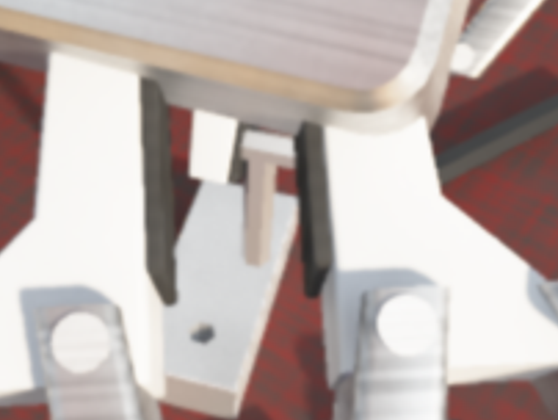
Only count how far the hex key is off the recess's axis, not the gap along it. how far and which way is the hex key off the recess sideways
11.6 mm right
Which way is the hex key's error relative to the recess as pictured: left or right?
Right
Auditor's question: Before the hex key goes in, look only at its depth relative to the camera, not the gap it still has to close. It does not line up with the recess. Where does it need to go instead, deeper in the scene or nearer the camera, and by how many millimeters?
Deeper in the scene, 4.9 mm
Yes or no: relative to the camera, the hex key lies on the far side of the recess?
No
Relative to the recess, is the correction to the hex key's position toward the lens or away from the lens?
Away from the lens
